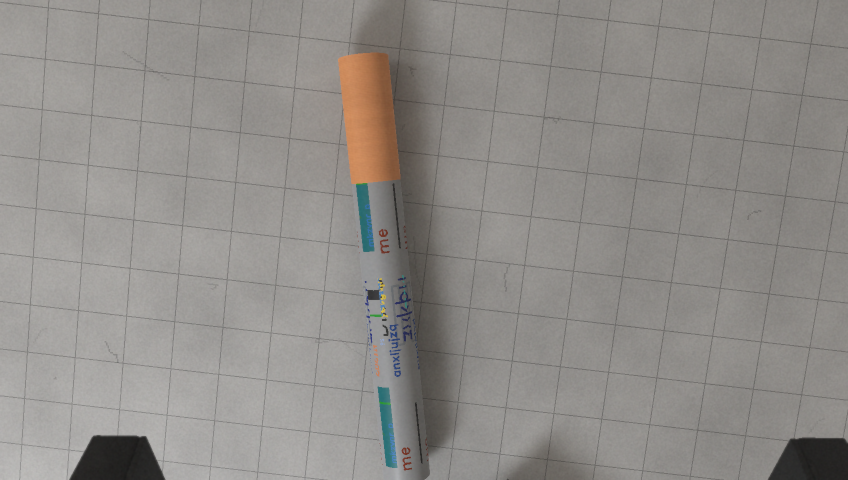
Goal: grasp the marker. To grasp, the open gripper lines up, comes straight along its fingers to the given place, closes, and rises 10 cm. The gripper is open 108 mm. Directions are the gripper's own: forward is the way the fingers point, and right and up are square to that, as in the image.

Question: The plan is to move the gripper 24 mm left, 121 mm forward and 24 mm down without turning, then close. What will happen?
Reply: It's held firmly, and lifts cleanly.

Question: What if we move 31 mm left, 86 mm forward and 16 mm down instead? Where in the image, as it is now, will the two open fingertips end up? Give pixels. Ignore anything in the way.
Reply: [147, 219] and [536, 219]

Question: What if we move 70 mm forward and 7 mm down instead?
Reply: [242, 231] and [669, 231]
